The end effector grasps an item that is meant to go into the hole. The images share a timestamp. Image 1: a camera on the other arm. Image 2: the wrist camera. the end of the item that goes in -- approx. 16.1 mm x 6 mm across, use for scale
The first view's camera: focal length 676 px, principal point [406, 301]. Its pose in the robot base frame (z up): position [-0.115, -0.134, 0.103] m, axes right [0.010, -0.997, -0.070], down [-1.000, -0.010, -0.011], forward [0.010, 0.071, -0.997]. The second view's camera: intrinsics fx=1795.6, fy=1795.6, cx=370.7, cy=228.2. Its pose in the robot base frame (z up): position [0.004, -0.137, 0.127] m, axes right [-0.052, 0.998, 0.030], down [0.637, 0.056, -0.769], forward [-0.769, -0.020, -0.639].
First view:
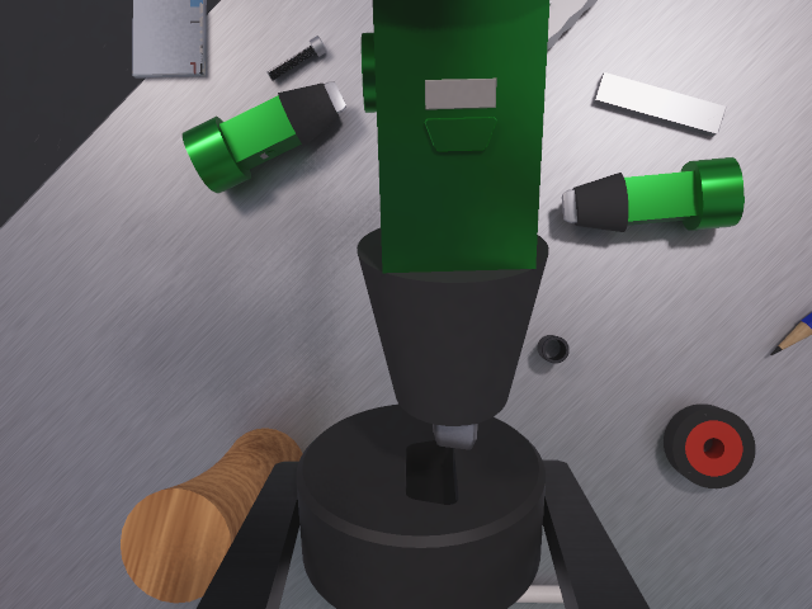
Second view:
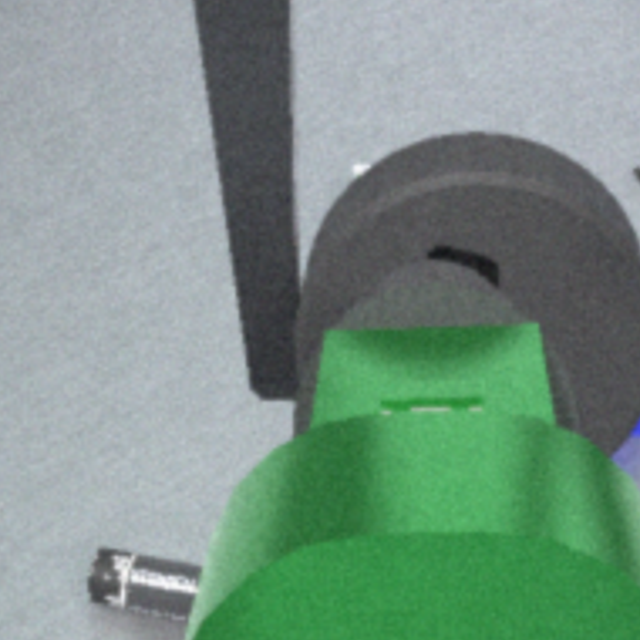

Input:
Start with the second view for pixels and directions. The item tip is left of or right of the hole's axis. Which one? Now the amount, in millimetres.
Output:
left, 3 mm

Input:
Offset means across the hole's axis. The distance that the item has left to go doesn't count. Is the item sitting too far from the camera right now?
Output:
No

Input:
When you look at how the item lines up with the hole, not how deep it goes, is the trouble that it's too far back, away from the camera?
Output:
No

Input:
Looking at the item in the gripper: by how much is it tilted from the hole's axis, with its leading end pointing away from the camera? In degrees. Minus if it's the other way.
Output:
2.5

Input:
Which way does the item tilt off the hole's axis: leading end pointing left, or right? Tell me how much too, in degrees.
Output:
left, 0.4 degrees

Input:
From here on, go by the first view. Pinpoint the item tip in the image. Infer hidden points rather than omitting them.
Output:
[451, 424]

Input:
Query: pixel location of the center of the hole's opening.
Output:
[430, 469]

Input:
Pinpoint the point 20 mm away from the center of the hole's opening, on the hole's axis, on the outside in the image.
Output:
[430, 354]

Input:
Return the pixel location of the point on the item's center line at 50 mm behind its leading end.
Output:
[452, 70]

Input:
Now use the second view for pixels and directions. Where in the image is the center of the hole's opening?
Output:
[462, 323]

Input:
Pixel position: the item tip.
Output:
[435, 330]

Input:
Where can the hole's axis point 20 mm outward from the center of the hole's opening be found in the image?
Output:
[464, 401]

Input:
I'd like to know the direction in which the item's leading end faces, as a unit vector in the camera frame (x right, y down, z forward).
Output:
[0.03, -0.29, 0.96]

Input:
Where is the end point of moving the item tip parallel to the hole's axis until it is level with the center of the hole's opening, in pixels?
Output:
[435, 293]

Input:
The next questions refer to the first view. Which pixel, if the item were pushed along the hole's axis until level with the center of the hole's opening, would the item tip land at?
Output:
[450, 482]

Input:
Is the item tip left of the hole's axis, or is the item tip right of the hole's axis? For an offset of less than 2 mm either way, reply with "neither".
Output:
right

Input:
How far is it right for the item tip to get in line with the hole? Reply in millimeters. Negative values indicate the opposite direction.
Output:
-3
